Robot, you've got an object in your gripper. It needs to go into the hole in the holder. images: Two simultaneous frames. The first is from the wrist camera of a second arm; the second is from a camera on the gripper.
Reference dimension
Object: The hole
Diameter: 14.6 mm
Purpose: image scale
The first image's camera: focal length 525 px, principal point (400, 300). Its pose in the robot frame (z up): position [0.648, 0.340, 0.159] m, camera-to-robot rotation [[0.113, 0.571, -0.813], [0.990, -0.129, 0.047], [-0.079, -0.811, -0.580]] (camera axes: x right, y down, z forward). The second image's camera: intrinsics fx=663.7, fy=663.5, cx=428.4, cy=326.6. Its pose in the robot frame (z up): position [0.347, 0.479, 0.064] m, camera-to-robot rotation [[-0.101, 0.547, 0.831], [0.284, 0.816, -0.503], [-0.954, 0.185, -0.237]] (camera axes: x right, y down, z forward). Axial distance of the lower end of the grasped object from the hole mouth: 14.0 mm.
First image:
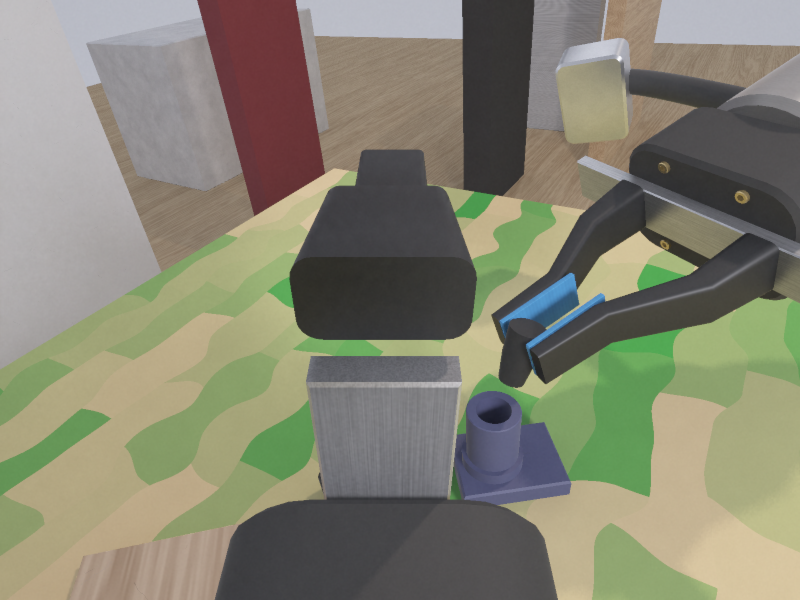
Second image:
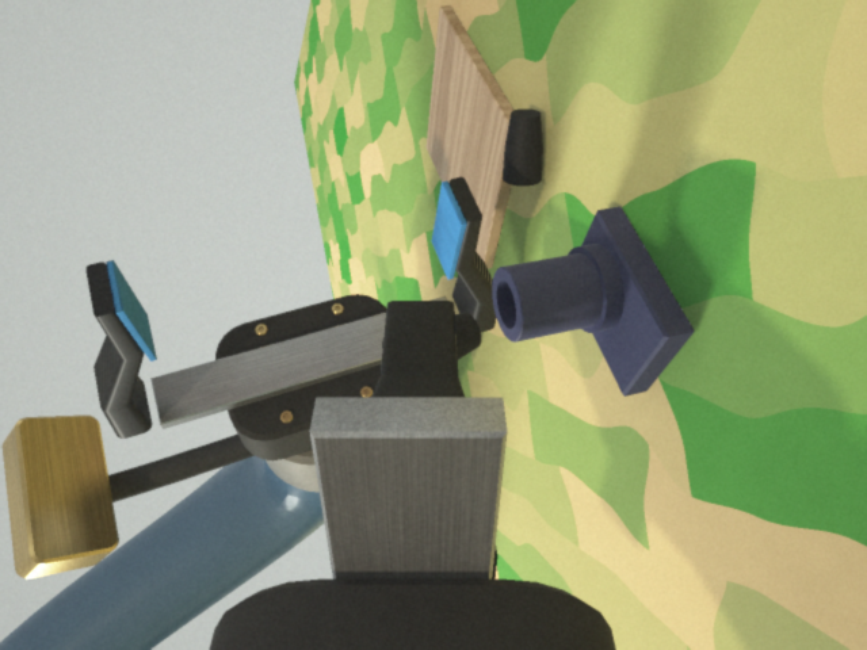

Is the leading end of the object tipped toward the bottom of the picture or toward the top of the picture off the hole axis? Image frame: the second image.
Up

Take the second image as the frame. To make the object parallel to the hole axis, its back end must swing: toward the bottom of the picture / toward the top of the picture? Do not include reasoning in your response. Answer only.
Up

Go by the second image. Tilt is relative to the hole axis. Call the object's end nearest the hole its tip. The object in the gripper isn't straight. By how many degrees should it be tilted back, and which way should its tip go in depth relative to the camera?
12.3°, tip toward the camera

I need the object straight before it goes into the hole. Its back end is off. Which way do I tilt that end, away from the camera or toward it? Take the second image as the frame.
Away from the camera.

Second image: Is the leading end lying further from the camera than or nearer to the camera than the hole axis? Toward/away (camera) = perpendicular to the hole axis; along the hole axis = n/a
Nearer

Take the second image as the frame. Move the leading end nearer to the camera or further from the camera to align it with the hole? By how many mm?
5.6 mm further
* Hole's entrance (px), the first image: (493, 410)
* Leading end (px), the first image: (511, 379)
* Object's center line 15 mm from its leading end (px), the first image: (521, 348)
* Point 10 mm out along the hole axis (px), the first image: (494, 392)
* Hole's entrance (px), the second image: (506, 304)
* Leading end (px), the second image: (470, 330)
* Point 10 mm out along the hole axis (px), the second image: (474, 311)
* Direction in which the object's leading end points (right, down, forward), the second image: [0.84, -0.34, 0.43]
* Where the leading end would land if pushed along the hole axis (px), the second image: (516, 321)
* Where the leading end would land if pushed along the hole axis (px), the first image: (509, 403)

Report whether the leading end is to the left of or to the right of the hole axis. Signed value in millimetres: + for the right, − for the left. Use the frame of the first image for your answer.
6.3

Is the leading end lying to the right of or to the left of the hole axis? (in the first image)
Right
